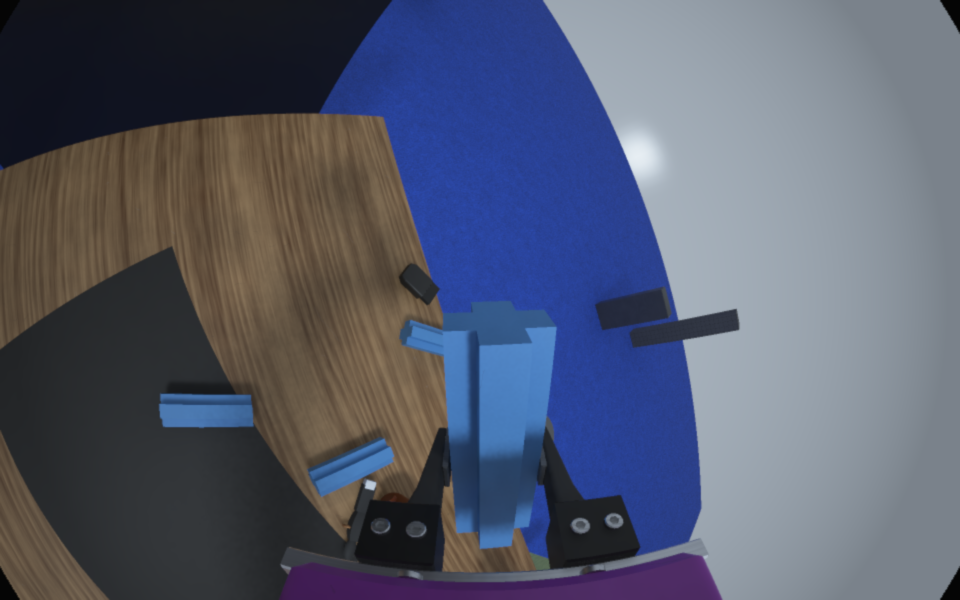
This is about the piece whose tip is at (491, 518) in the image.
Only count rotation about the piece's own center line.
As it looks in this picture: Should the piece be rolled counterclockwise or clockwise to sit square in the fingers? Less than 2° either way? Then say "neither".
Clockwise
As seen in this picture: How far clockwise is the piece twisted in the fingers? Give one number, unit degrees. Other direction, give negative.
-5
